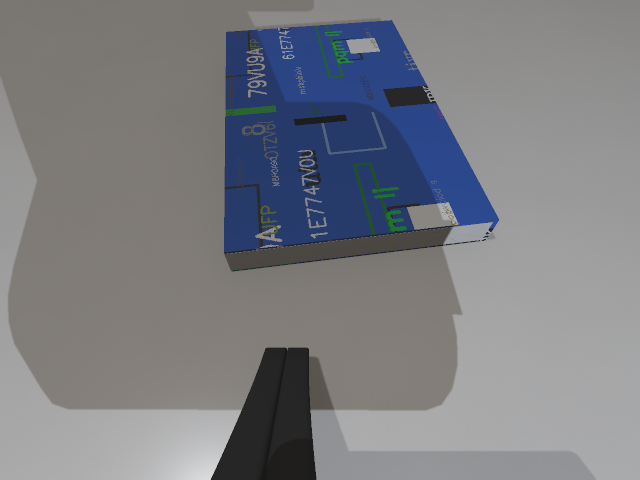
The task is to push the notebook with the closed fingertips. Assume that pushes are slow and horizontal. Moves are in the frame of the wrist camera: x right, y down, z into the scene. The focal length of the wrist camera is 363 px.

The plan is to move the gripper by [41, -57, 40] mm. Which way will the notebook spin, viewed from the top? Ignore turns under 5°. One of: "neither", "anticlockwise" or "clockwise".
anticlockwise

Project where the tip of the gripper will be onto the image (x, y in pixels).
[395, 182]

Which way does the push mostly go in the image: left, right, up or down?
up

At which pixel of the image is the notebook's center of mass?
[330, 116]

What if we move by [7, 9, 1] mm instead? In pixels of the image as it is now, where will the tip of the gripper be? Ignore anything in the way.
[310, 380]

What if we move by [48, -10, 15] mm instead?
[432, 309]

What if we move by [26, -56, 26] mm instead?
[364, 179]

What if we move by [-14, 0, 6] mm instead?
[246, 346]
